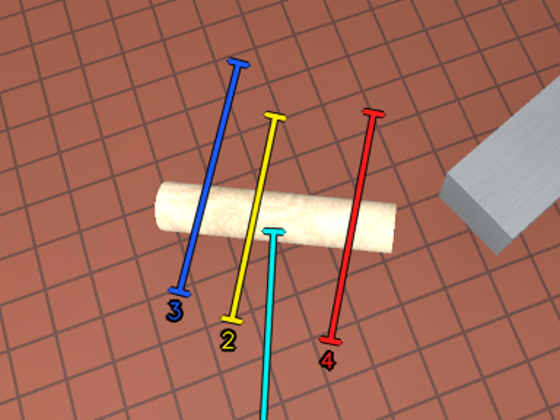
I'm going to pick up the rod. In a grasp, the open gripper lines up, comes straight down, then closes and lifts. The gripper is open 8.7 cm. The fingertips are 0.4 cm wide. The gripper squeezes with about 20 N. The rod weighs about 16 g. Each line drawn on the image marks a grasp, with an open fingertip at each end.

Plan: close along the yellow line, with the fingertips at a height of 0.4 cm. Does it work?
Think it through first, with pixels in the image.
Open fingertips: [231, 319] and [275, 116]
Way in: clear.
The fingers overlap it by 1.5 cm from their tips.
Width at the pads: 1.9 cm
Once gripped, the pads press on it head-on.
Weight: about 16 g
Center of mass: [278, 217], 1.1 cm horizontally from the middle of where it's gripped
The pads can hold that.
Answer: Yes.
